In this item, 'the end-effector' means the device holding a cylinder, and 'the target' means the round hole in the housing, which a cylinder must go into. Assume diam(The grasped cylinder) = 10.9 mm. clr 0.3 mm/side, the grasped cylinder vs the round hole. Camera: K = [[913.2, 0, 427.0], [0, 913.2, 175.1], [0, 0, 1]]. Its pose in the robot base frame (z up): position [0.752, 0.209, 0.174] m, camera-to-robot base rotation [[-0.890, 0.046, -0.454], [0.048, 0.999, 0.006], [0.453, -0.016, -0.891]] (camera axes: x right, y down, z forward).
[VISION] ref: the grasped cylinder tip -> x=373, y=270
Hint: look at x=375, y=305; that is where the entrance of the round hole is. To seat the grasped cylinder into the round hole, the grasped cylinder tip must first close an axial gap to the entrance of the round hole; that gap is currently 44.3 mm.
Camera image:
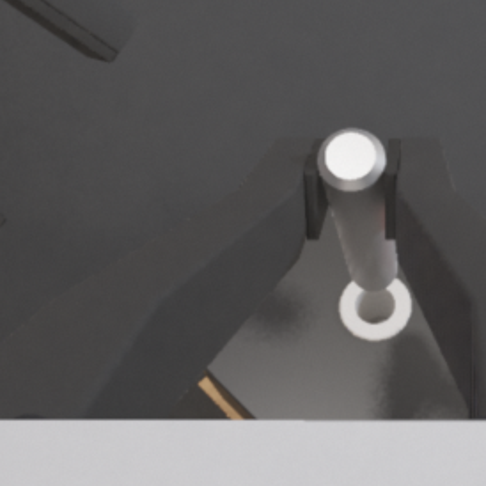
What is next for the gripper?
Tilt the cylinder's rear end 8 degrees away from the camera, pivoting on its tip. Move the cylinder 1.1 mm left and 9.4 mm away from the camera. Then slide it straight in.

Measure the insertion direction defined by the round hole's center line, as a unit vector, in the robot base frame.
[-0.38, 0.50, -0.78]

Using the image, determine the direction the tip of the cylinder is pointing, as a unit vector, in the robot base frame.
[-0.41, 0.37, -0.84]
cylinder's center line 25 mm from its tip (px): x=367, y=237
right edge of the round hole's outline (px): x=395, y=301
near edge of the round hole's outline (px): x=378, y=324
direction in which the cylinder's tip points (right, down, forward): [0.00, 0.36, 0.93]
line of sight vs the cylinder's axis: 16 degrees
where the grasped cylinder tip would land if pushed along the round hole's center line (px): x=384, y=336
